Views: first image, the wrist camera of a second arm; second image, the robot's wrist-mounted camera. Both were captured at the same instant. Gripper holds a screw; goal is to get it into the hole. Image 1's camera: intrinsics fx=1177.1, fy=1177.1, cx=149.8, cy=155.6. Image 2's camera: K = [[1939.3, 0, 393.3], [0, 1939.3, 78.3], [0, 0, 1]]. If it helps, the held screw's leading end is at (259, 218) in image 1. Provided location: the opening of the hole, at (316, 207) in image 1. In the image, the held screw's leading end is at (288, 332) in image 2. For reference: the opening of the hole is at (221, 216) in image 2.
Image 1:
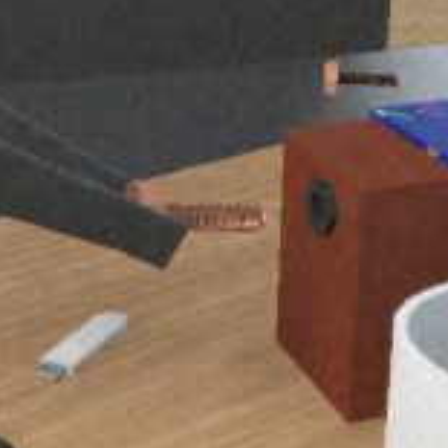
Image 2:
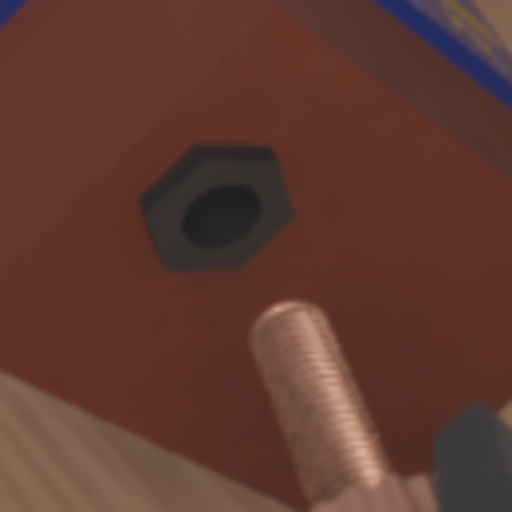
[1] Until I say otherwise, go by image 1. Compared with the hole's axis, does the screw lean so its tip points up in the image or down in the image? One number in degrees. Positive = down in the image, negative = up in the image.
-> 8

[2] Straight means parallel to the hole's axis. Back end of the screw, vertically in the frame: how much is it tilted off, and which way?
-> 8°, up

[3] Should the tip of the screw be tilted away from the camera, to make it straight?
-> No

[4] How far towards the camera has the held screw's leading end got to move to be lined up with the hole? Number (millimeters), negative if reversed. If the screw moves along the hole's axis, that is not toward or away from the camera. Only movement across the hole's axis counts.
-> -0.5

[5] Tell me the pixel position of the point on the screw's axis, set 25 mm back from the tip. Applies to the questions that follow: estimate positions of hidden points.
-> (177, 217)

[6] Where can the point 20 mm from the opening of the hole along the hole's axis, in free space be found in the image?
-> (252, 217)

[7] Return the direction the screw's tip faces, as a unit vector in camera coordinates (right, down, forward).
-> [0.93, 0.03, 0.36]

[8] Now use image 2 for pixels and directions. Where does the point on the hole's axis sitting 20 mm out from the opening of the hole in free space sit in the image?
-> (287, 348)

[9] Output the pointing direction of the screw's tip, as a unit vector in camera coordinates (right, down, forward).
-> [-0.29, -0.49, 0.82]

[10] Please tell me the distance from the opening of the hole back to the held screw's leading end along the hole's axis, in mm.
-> 18.2 mm

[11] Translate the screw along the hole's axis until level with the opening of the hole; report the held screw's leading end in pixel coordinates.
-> (228, 213)

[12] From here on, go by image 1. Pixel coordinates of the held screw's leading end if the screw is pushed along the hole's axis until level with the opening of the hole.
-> (317, 209)

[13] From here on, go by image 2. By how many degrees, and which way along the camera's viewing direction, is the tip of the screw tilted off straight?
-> 9° away from the camera

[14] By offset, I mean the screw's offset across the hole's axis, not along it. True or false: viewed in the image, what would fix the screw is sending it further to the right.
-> False
